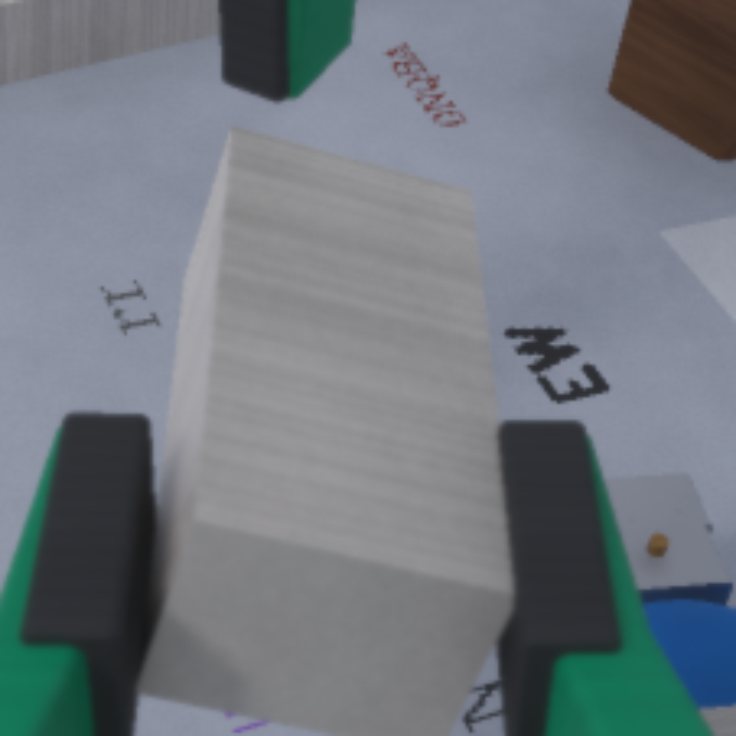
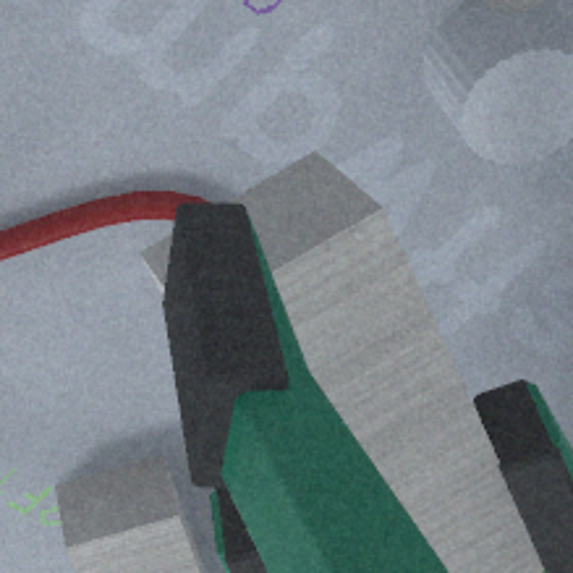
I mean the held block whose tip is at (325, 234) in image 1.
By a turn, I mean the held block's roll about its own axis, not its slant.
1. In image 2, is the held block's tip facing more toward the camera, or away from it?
toward

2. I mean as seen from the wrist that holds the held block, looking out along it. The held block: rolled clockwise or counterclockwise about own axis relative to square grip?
clockwise

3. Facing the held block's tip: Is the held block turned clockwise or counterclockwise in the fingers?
counterclockwise

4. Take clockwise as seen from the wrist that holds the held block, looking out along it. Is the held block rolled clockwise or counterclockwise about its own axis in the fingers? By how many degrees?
clockwise, 16°
